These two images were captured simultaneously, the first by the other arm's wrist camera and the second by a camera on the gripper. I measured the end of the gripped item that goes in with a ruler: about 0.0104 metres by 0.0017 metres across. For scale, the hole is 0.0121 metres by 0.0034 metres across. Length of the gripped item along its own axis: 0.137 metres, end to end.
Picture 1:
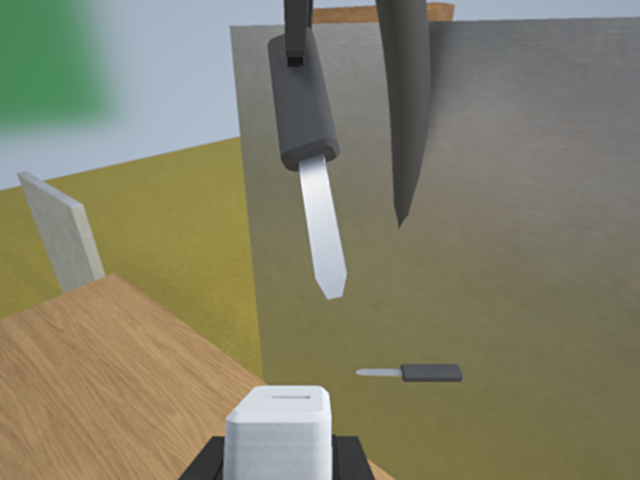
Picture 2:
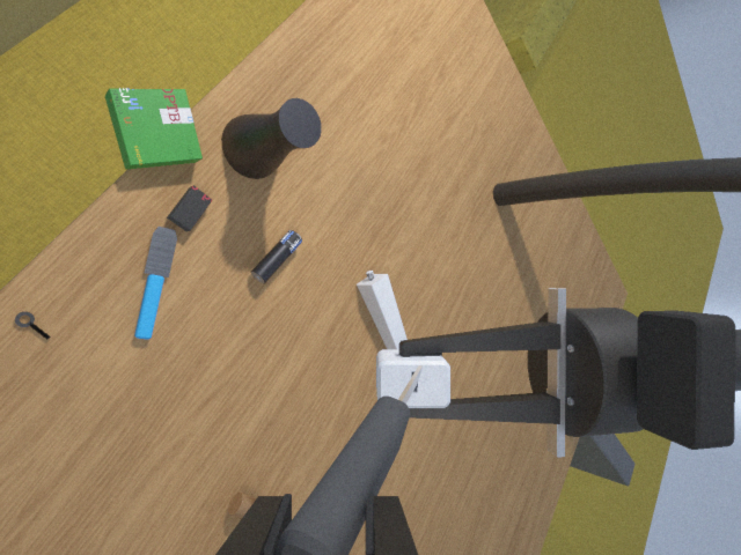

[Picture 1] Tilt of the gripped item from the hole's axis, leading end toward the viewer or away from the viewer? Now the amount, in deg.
toward, 19 deg

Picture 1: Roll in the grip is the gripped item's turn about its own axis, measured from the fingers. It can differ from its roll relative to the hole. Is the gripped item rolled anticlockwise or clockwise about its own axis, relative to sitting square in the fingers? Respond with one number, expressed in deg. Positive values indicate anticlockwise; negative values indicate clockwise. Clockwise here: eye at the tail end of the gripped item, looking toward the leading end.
-15

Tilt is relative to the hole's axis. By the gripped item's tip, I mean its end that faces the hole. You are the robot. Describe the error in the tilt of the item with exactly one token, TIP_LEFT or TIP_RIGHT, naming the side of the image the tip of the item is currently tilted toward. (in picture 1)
TIP_RIGHT

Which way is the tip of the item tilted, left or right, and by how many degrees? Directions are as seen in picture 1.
Right, 8 degrees

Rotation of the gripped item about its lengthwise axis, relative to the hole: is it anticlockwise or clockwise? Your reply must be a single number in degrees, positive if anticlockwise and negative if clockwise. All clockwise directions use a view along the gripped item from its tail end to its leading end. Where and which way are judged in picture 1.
-16

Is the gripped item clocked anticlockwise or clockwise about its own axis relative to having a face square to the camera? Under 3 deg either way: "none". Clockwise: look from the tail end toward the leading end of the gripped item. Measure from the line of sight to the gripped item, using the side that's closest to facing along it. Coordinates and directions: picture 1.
clockwise

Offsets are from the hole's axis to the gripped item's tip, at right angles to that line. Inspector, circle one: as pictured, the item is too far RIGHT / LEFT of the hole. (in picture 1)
Right

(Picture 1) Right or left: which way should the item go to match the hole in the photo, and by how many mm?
Left, 13.9 mm
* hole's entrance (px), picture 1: [290, 397]
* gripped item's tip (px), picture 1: [334, 298]
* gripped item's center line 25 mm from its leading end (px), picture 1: [323, 232]
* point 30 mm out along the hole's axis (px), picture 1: [292, 298]
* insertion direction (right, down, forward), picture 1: [0.00, 0.98, -0.20]
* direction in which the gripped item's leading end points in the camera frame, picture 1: [0.14, 0.86, -0.49]
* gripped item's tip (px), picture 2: [420, 369]
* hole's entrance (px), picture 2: [414, 382]
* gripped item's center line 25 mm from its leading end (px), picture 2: [409, 388]
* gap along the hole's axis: 30.2 mm
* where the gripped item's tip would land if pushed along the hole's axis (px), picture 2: [414, 358]
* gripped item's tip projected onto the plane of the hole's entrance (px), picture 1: [335, 397]

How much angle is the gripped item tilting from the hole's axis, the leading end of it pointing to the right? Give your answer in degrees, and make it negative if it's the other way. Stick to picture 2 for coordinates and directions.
18
